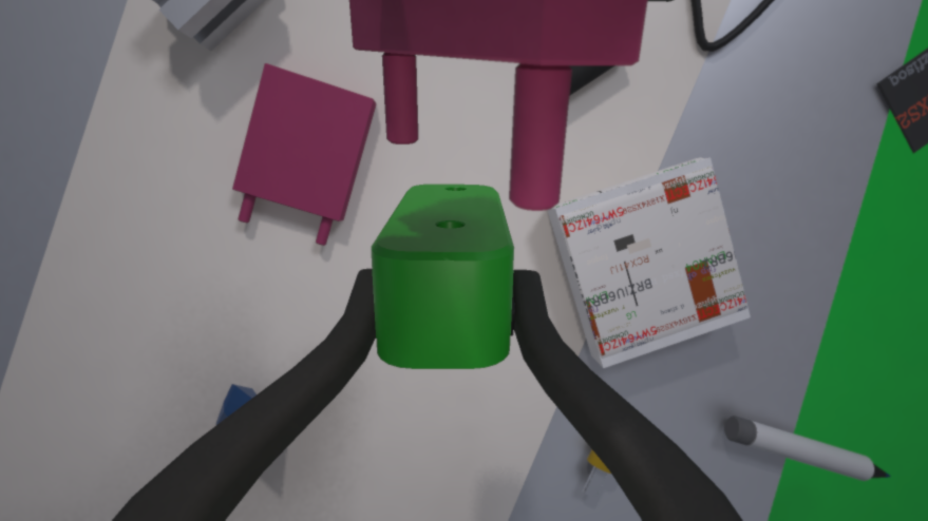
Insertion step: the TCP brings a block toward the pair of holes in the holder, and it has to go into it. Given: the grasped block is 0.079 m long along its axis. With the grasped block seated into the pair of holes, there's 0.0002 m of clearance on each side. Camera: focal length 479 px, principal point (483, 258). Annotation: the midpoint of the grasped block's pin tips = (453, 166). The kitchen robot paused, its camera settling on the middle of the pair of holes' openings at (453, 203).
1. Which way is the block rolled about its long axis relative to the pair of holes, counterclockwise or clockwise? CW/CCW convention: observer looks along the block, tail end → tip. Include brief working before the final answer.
Across its tip, its midline runs from (436, 168) to (469, 164)
Matched to the pair of holes, that would run from (434, 166) to (472, 166)
So it's rolled about 28° counterclockwise
So: counterclockwise
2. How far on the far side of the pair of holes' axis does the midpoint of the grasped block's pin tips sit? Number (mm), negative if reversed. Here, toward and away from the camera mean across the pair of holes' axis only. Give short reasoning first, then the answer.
Tip at (453, 166), pair of holes at (453, 203)
Gap along the axis ≈ 16.0 mm
Pushed straight in, it lands at (453, 270)
Its miss has a component of 63.1 px closer to the camera
Scale that way ≈ 1.33 px/mm
Offset = 63.1 / 1.33 = 47.4 mm
So: -47.4
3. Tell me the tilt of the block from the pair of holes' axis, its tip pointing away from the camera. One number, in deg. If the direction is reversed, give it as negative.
5
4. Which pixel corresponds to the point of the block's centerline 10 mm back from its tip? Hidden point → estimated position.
(453, 93)
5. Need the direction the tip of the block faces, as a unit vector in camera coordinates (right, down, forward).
[-0.03, 0.91, 0.41]
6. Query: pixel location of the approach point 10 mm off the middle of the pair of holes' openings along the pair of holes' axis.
(453, 163)
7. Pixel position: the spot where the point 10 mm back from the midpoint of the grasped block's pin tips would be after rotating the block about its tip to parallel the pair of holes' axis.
(453, 92)
